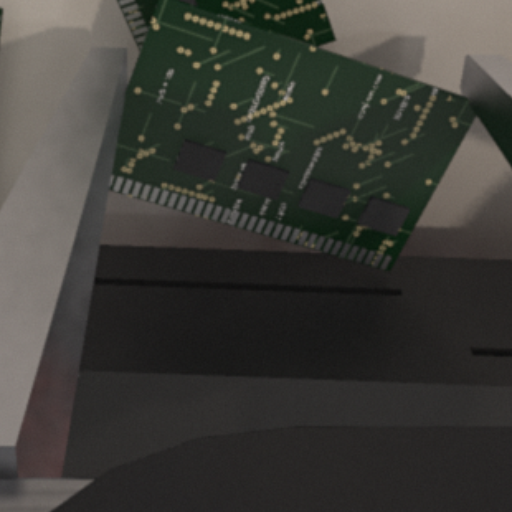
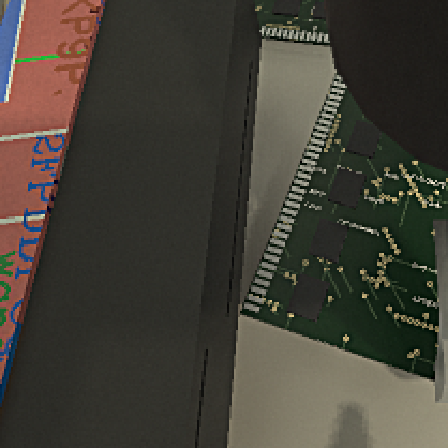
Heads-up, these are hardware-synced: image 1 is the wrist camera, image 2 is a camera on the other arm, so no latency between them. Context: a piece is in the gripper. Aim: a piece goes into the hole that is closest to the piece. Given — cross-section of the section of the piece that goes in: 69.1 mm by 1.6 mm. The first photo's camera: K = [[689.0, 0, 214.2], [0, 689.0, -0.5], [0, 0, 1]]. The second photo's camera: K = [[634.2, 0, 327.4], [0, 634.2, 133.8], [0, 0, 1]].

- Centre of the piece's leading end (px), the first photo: x=245, y=228
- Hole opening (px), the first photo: x=243, y=286
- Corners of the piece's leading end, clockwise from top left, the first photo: x=98, y=183, x=382, y=265, x=384, y=270, x=97, y=187
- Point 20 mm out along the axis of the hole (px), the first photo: x=247, y=210
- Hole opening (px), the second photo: x=240, y=173
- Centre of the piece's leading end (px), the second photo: x=293, y=179
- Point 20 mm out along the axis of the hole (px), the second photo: x=322, y=172
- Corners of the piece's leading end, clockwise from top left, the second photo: x=336, y=71, x=336, y=74, x=242, y=308, x=241, y=307
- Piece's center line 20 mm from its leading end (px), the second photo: x=371, y=202
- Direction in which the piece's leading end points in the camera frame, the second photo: [-0.94, -0.26, 0.19]
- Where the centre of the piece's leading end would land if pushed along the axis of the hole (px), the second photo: x=243, y=180
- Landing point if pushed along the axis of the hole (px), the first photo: x=242, y=274
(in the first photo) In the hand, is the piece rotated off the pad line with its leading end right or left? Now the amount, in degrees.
18° left
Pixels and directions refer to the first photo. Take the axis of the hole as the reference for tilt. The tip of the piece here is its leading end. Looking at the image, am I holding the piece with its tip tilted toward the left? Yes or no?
Yes
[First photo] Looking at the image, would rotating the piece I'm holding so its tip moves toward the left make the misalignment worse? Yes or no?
Yes
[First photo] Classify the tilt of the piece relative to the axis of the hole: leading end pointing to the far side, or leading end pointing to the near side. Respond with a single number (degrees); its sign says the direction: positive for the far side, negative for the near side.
-3
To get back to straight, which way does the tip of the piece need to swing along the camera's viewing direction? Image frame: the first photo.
Away from the camera
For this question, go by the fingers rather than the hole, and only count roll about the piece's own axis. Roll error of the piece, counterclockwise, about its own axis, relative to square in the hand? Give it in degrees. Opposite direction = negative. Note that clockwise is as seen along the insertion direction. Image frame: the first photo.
0
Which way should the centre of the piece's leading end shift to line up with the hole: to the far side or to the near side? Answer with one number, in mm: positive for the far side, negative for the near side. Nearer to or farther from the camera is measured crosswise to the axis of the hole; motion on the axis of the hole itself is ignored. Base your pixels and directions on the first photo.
-3.6
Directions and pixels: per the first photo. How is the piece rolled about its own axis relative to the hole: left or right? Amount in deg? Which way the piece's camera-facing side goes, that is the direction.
2° right
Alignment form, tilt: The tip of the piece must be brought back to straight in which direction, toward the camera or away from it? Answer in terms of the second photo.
The tip must be brought back 7° toward the camera.
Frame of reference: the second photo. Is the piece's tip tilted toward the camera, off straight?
No.
